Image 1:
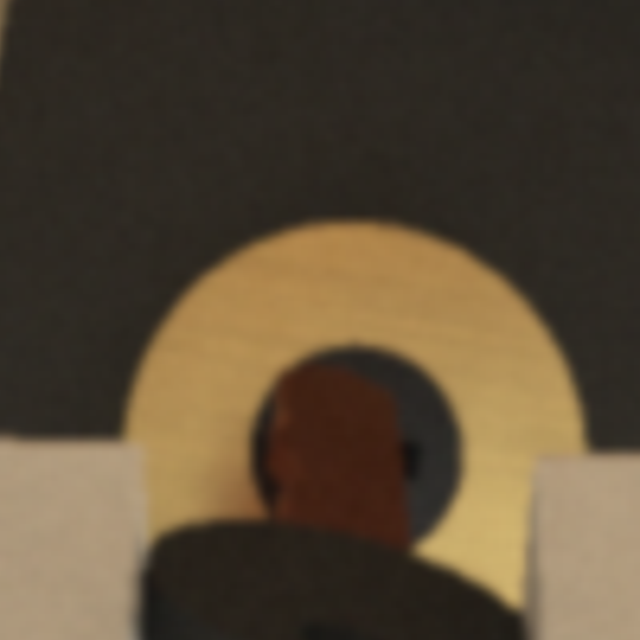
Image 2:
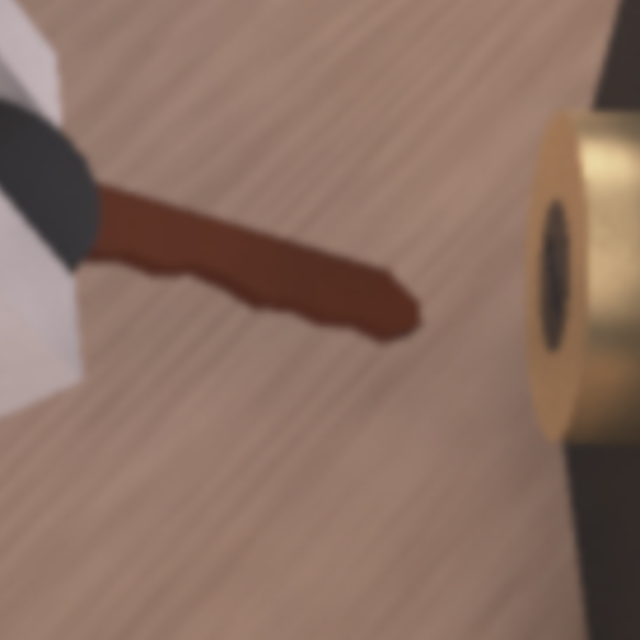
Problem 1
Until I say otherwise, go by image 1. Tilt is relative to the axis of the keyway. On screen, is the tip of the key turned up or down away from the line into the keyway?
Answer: up

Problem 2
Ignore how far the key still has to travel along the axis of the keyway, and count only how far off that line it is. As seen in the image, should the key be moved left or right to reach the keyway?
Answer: Right

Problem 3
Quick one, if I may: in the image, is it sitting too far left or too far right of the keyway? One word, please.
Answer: left

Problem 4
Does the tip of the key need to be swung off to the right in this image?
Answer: No.

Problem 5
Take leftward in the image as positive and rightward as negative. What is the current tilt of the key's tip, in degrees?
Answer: -5°

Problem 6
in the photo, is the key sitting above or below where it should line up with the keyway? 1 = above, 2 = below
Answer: 1

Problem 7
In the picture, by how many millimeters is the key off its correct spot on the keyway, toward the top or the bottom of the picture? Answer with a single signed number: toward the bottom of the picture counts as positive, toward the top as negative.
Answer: -2.6 mm

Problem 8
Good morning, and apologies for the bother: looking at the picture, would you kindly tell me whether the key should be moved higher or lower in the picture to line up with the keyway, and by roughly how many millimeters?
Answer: Lower, by 2.6 mm
